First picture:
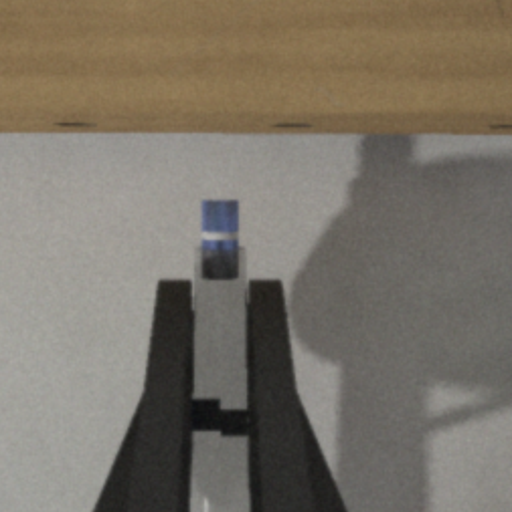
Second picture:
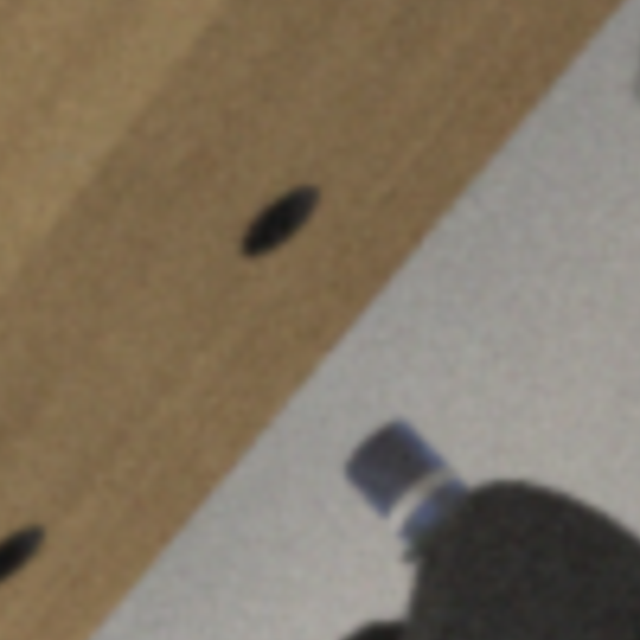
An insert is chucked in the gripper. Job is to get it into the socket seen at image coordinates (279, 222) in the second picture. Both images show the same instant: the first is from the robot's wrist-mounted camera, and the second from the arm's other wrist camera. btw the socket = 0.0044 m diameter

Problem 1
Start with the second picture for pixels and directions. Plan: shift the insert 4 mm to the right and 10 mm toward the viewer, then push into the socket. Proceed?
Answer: Yes. It's already straight, so go ahead.
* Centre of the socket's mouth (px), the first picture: [292, 125]
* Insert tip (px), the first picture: [220, 200]
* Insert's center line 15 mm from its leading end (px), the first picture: [220, 349]
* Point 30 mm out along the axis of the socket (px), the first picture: [296, 456]
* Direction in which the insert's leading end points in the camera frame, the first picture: [0.00, -0.99, 0.14]
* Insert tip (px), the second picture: [374, 447]
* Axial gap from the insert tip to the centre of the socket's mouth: 7 mm
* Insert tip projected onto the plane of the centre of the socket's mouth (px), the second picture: [275, 336]
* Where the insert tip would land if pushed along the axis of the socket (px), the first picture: [220, 130]

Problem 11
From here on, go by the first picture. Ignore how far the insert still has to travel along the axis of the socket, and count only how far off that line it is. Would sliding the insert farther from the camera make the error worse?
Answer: Yes

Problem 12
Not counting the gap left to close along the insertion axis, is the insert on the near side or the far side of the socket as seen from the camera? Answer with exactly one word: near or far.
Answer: far
